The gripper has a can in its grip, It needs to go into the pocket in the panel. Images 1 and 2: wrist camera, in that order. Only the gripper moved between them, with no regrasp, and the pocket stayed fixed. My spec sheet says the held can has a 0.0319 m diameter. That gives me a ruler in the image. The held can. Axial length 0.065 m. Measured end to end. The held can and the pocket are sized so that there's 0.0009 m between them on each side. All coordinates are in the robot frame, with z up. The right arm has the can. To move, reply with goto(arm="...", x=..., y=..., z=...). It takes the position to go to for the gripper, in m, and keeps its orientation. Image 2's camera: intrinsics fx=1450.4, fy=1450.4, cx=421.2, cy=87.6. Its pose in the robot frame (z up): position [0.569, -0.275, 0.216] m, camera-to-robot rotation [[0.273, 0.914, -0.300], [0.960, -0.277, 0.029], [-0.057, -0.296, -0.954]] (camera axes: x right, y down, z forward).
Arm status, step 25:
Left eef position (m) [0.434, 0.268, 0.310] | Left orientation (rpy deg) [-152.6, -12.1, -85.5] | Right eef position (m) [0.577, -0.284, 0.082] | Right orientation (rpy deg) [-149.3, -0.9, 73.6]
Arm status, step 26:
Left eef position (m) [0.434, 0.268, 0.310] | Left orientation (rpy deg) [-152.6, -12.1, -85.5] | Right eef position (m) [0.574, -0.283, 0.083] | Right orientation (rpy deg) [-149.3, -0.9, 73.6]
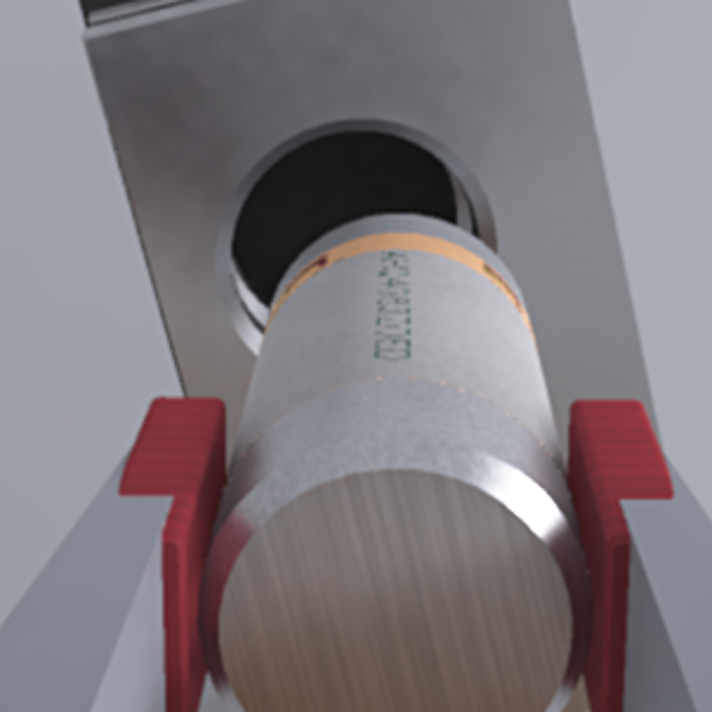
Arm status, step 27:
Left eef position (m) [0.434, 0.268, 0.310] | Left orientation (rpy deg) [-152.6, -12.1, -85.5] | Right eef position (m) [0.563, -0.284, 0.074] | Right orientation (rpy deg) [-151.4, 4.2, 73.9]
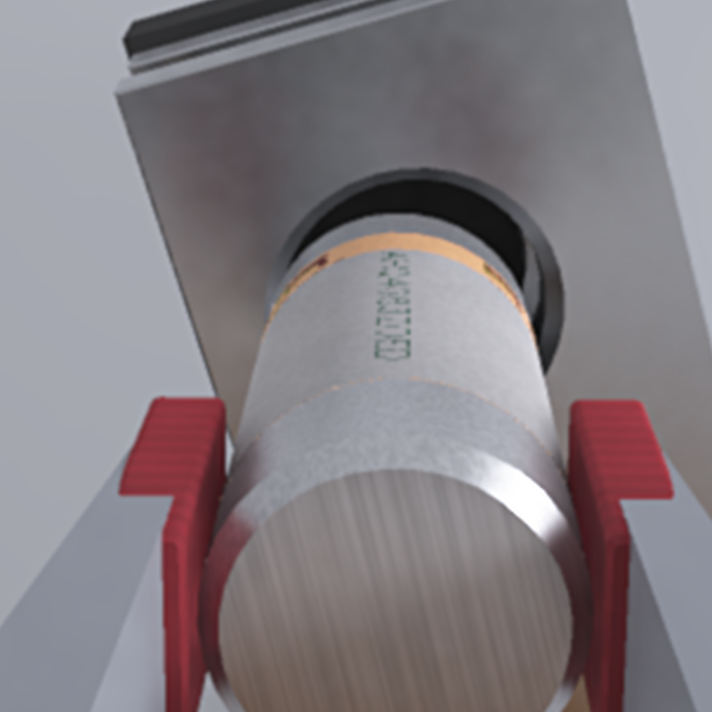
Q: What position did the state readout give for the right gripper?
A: [0.563, -0.284, 0.074]

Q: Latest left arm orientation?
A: [-152.6, -12.1, -85.5]

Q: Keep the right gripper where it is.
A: goto(arm="right", x=0.563, y=-0.284, z=0.074)

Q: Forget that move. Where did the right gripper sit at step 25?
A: [0.577, -0.284, 0.082]
